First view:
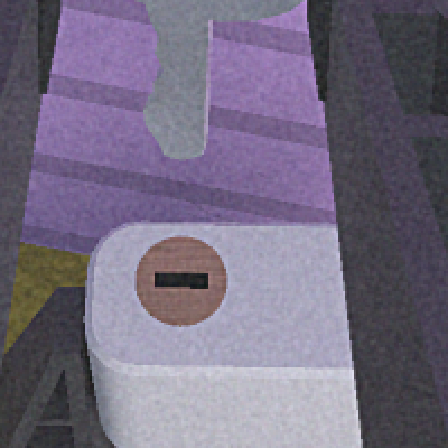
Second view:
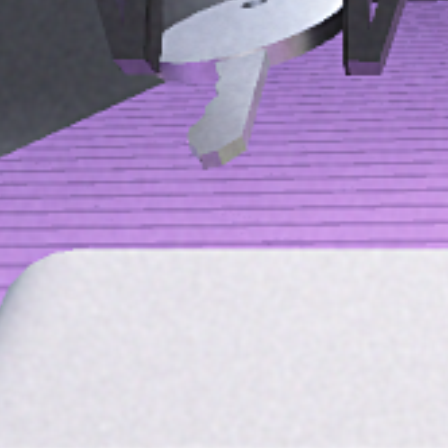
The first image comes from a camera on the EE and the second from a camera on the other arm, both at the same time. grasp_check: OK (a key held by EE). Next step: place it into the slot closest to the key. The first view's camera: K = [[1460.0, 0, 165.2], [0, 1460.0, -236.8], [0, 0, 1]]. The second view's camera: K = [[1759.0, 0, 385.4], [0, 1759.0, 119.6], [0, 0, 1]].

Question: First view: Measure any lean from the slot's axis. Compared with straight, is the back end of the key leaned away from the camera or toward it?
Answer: Toward the camera
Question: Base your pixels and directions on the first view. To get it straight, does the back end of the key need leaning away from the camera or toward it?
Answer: Away from the camera
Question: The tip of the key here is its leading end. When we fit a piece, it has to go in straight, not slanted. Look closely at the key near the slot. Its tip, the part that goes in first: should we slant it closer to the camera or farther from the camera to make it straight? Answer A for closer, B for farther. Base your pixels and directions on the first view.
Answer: A
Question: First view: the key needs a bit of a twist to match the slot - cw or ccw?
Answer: ccw
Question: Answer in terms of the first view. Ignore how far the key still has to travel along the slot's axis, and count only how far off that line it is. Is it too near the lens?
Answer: Yes
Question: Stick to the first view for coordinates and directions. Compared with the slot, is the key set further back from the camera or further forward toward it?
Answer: Further forward
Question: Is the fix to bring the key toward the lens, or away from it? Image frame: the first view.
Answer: Away from the lens, 3.8 mm.
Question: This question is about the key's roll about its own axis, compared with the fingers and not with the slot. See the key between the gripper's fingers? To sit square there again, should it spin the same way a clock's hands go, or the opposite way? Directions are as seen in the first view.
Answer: It should spin the opposite way to a clock's hands, by 15°.
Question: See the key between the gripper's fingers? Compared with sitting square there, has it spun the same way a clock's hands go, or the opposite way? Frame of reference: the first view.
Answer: It has spun the same way as a clock's hands, by 15°.
